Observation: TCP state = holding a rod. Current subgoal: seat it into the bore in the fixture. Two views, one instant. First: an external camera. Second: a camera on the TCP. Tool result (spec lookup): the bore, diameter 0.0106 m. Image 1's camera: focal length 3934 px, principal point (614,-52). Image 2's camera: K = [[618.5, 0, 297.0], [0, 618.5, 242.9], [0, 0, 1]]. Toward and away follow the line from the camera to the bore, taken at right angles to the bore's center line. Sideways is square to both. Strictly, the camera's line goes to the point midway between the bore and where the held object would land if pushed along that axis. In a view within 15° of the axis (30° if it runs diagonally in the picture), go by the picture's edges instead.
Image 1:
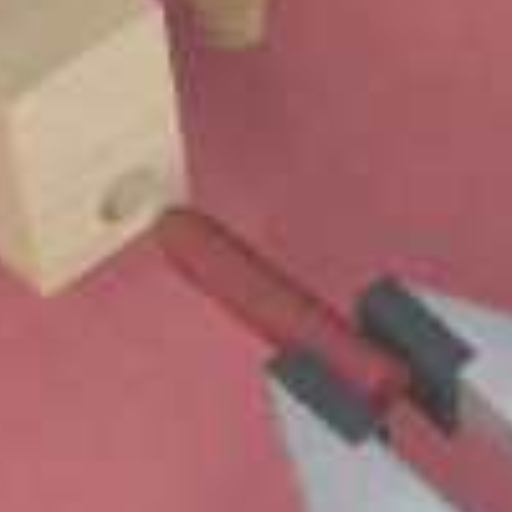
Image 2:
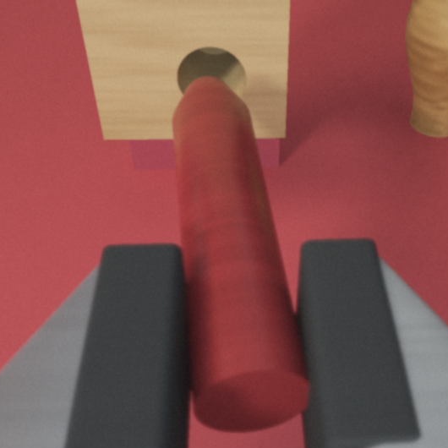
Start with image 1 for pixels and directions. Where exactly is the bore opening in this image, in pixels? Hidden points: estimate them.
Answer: (126,195)
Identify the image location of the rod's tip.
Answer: (164,221)
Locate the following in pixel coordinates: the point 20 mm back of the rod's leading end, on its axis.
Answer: (256,292)
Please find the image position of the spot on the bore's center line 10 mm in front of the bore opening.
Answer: (166,231)
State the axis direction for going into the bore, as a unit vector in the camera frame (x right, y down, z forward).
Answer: [-0.68, -0.54, 0.49]
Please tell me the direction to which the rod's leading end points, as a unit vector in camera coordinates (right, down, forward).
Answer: [-0.75, -0.52, 0.40]
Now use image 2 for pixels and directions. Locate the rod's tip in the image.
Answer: (208,96)
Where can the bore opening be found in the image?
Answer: (211,79)
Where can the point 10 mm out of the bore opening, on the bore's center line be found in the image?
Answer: (210,113)
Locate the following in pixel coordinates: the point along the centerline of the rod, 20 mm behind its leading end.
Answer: (222,191)
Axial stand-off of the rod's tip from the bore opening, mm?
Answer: 10.3 mm
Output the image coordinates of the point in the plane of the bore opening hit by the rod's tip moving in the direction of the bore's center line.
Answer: (209,61)
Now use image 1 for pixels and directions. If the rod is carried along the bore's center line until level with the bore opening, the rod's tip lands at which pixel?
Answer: (123,184)
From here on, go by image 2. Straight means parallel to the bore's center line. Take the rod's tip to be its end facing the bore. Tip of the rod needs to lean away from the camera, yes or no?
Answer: Yes
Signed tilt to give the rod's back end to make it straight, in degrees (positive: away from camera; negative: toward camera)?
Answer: -3°
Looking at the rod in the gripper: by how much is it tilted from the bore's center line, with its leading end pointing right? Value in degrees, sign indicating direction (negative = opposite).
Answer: -6
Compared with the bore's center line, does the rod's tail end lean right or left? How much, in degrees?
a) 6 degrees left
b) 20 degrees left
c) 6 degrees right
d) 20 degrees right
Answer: c
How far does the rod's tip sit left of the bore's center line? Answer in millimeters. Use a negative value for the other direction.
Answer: 0.4
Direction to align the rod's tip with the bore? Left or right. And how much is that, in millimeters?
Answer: 0.4 mm right
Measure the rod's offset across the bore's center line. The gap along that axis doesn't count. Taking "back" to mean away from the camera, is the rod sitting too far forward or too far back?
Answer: too far forward
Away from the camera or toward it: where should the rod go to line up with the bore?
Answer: Away from it
